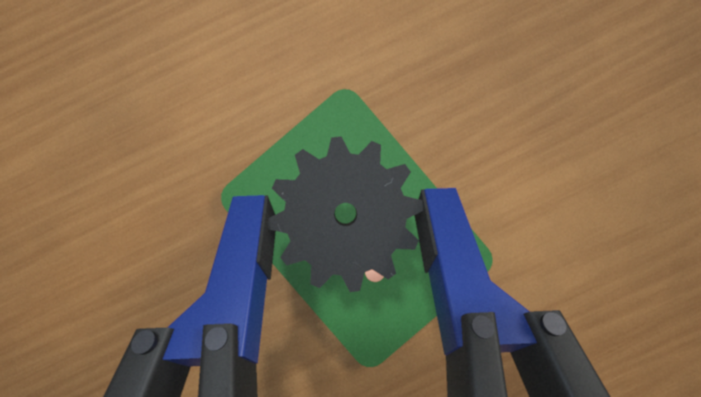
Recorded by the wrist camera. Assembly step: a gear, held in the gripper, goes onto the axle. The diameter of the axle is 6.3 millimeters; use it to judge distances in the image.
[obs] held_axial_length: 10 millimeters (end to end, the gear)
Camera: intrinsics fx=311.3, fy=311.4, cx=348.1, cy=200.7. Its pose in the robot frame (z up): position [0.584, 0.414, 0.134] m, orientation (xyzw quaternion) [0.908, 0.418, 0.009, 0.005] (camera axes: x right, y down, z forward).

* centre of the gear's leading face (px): (345, 212)
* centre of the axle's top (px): (375, 271)
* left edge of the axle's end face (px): (365, 271)
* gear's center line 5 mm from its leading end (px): (345, 213)
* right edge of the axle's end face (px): (385, 271)
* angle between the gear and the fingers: 55.1 degrees
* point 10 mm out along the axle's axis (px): (378, 280)
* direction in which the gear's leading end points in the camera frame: [-0.02, -0.02, 1.00]
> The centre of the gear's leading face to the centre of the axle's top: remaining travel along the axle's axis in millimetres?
Unclear from nearly end-on: roughly 0 to 7 mm. A look from the side would settle it.
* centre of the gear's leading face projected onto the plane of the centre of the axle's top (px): (345, 212)
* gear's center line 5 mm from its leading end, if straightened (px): (345, 213)
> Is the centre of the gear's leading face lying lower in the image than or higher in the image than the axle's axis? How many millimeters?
higher, 18.5 mm
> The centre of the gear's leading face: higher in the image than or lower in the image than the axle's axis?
higher
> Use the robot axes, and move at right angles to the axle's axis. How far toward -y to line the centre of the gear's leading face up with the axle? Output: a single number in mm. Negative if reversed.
5.0
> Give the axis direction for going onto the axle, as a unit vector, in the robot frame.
[0.00, 0.00, -1.00]
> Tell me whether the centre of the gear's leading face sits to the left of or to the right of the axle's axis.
left
